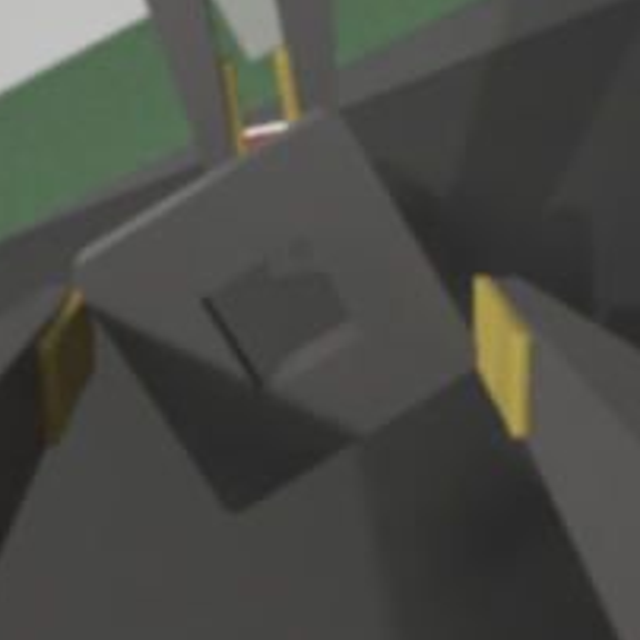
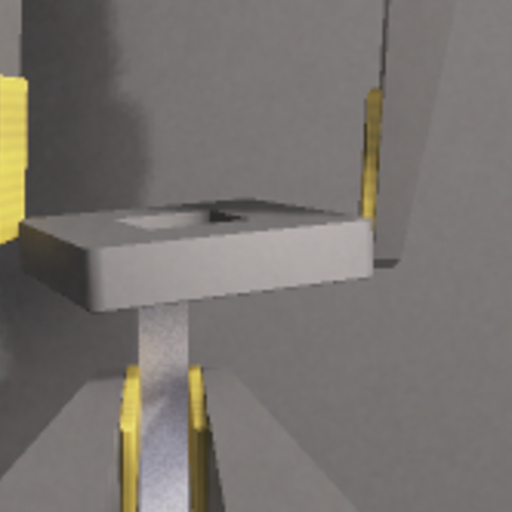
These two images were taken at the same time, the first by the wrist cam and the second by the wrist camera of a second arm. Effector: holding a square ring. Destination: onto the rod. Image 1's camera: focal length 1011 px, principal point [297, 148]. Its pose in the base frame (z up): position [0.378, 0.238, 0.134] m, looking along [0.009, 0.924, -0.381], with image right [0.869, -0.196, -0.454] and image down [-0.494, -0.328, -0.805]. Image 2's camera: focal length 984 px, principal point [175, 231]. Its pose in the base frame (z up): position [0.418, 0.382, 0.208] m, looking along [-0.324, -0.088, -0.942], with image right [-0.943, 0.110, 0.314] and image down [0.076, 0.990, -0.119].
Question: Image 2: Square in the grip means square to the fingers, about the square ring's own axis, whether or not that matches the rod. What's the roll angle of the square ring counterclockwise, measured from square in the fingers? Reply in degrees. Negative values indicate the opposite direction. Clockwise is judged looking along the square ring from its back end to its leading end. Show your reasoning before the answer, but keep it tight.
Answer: Across its leading end, its midline runs from [49, 288] to [306, 258]
Square in the fingers, that would run from [51, 276] to [324, 269]
So it's rolled about 30° counterclockwise
=> 30
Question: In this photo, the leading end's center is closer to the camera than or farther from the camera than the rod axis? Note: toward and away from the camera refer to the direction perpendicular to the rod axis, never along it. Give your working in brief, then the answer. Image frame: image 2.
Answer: Image 2: leading end at [184, 273], rod at [163, 289]
Image 1: leading end at [277, 300], rod at [290, 250]
Let g be the gap along the axis, d the offset away from image 2's camera, and s the offset to the right in image 2
s ≈ 3.4 mm
In image 2 it looks 2.7 mm out along the axis: 0.98 g + 0.18 d = 2.7
In image 1 it looks 7.1 mm out along the axis: 0.25 g + 0.97 d - 0.02 s = 7.1
Solving: g = 1.5 mm, d = 7.0 mm
=> farther
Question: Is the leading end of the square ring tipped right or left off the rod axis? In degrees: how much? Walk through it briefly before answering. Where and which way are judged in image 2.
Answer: Leading end at [184, 273]
10 mm back along its center line: [181, 211]
If it were straight, that would be at [184, 211]
The difference has a component of 3.1 px left
At about 6.22 px/mm, that's 3.1 / 6.22 = 0.5 mm
Its back end leans asin(0.5 / 10) = 3° that way, so its leading end points right
=> 3° right
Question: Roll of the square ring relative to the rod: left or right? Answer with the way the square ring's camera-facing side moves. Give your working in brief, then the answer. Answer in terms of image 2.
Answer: Across its leading end, its midline runs from [49, 288] to [306, 258]
Matched to the rod, that would run from [46, 280] to [322, 265]
So it's rolled about 20° right
=> right
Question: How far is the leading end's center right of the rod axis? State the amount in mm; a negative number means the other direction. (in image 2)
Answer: 3.4
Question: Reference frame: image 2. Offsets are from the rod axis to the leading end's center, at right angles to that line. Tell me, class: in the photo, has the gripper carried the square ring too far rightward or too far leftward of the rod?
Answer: It has carried it too far rightward.
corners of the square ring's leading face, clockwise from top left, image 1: [72, 256], [327, 100], [471, 341], [229, 491]
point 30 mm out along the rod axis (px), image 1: [302, 309]
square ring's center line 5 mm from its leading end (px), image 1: [279, 309]
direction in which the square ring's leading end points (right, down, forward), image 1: [-0.10, -0.13, 0.99]
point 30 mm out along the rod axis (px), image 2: [162, 94]
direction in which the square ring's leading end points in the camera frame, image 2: [0.05, 0.99, 0.13]
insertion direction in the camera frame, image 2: [0.00, 0.99, 0.12]
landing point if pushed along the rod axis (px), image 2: [184, 282]
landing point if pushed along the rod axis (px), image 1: [276, 297]
